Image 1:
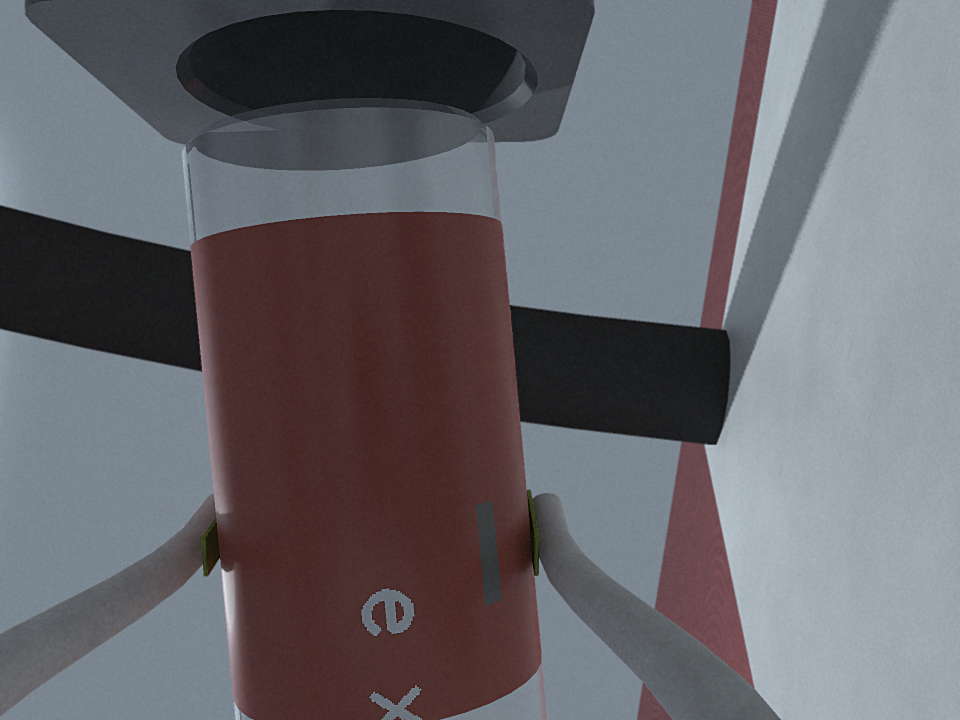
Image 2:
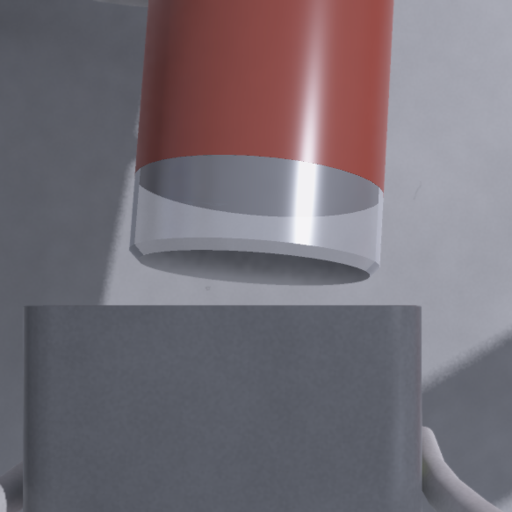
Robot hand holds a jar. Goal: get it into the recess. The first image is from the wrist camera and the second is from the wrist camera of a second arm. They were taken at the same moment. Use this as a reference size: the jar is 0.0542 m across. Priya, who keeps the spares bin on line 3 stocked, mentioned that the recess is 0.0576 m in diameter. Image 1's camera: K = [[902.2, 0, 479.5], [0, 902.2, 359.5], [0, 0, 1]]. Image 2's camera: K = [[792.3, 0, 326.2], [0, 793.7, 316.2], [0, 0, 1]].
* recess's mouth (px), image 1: (361, 86)
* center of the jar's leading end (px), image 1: (340, 139)
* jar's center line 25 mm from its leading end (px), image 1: (354, 280)
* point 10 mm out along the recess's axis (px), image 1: (362, 143)
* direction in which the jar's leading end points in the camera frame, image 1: [-0.09, -1.00, -0.01]
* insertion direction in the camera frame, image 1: [-0.02, -1.00, 0.05]
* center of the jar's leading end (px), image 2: (255, 270)
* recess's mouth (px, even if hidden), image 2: (245, 309)
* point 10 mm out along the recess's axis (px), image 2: (245, 264)
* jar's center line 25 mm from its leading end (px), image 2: (262, 158)
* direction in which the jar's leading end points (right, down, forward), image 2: [-0.06, 0.99, -0.08]
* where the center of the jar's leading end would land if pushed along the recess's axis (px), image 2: (255, 309)
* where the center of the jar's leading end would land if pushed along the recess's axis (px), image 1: (340, 92)
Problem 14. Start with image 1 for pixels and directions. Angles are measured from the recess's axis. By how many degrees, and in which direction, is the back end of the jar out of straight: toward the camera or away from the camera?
2.8°, away from the camera
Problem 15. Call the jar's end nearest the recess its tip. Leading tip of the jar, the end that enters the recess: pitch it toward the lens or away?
Away
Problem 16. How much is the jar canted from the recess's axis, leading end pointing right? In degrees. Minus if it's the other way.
-4.7
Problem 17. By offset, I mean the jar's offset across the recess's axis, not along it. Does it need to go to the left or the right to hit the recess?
right
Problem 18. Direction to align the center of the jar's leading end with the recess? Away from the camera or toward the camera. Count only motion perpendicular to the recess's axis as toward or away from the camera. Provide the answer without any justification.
toward
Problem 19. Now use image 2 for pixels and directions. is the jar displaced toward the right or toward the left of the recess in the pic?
toward the right
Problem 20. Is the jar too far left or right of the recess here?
right
